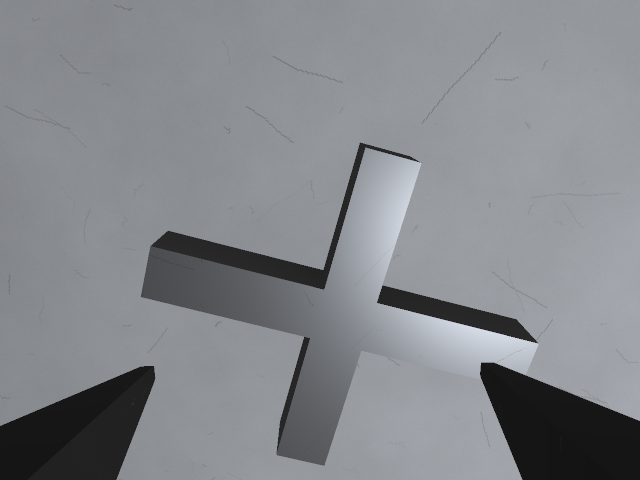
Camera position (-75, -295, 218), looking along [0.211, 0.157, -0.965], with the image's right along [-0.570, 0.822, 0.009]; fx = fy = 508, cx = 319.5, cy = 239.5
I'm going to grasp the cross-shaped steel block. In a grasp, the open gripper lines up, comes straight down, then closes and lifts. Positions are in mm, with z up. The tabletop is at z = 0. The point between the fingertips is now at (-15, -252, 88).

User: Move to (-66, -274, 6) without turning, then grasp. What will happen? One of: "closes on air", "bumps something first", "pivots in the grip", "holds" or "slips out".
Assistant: pivots in the grip
